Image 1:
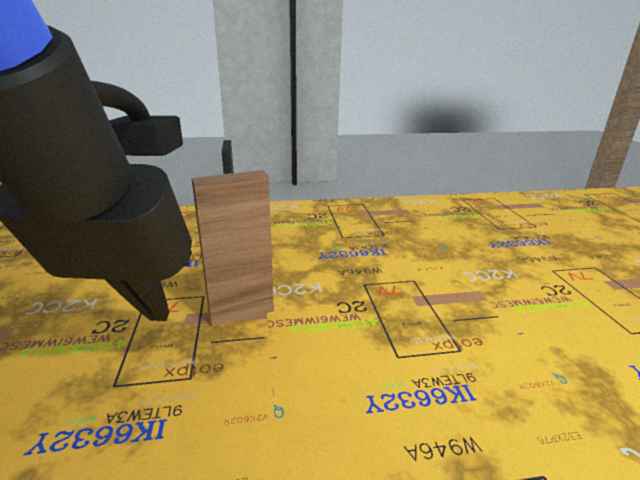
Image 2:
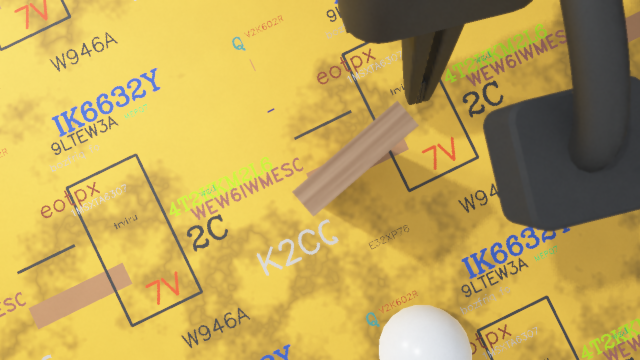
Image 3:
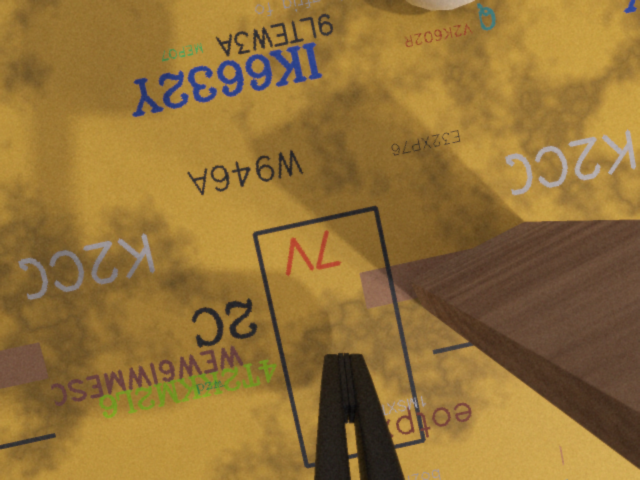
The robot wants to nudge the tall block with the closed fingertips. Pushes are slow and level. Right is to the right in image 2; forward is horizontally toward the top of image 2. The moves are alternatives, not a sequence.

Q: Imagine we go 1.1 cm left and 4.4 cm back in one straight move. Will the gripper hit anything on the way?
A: Yes

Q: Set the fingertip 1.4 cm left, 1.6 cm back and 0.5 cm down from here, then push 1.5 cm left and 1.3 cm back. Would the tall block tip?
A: No

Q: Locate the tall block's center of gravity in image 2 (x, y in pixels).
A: (346, 166)

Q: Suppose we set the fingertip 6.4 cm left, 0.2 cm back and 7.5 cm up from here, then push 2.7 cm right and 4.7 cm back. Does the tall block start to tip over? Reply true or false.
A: true
